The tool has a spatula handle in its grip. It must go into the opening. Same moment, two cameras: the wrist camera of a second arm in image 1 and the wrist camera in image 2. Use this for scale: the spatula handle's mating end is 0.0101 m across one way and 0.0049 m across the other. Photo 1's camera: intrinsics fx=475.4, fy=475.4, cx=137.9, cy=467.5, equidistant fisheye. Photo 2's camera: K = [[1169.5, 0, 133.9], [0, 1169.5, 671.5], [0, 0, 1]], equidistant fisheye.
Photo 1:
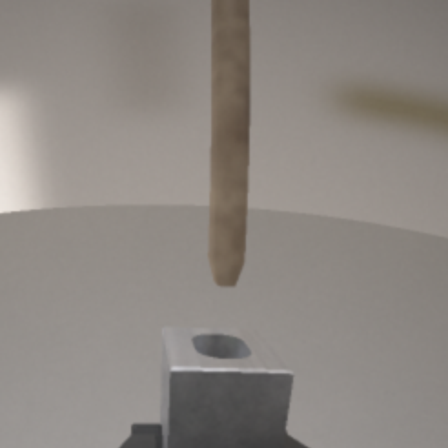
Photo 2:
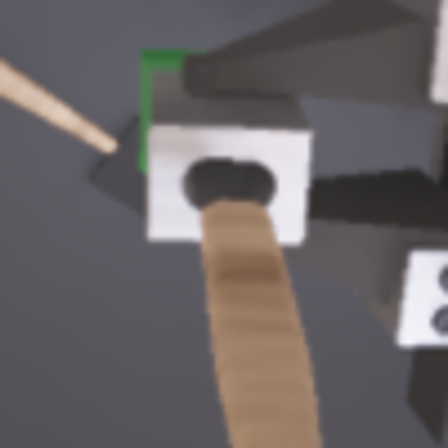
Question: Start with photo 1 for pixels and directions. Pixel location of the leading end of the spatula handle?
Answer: [224, 283]

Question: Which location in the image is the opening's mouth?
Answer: [220, 345]

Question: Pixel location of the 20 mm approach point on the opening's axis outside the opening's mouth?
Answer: [227, 223]

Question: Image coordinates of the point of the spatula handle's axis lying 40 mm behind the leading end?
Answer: [229, 40]

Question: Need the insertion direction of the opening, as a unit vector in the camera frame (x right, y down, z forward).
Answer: [0.00, 0.85, 0.52]

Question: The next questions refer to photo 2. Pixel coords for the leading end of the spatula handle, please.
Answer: [234, 210]

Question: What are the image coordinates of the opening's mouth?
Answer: [229, 186]

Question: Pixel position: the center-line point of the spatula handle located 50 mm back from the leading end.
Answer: [265, 378]

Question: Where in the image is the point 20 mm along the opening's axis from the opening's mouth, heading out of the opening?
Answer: [238, 235]

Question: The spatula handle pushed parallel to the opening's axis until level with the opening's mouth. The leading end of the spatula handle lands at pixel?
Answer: [229, 186]

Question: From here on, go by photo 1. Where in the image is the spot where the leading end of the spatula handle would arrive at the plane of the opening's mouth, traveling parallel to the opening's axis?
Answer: [220, 345]

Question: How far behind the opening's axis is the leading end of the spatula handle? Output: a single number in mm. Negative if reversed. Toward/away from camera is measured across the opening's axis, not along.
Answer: 0

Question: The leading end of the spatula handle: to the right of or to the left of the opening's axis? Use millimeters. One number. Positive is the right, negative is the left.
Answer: 0
